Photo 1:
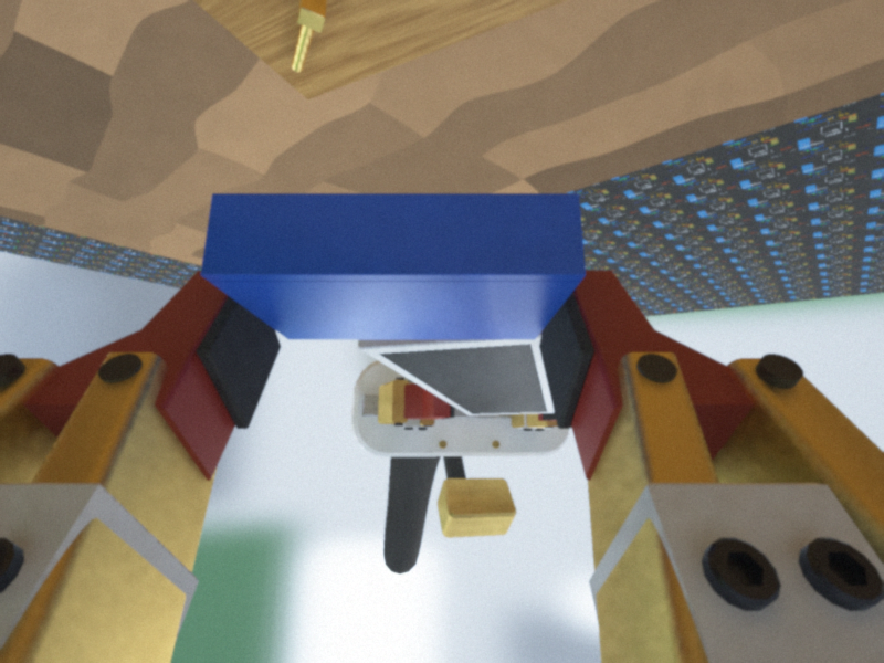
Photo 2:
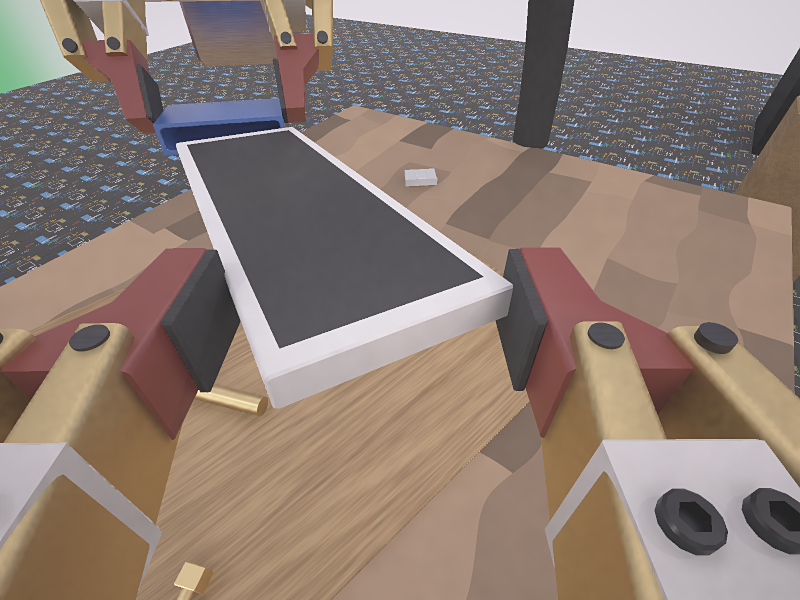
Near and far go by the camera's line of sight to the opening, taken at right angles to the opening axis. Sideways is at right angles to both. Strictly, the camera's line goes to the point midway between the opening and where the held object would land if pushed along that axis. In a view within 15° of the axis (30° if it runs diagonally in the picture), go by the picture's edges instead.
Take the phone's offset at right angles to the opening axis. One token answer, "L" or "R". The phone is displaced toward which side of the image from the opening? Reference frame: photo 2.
R

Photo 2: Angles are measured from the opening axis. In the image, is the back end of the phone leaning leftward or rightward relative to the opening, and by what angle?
Rightward, 12°

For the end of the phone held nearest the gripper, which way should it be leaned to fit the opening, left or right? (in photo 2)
left

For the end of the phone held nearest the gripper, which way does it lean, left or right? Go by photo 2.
right

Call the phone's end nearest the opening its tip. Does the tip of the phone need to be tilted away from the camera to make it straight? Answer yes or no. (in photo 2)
no
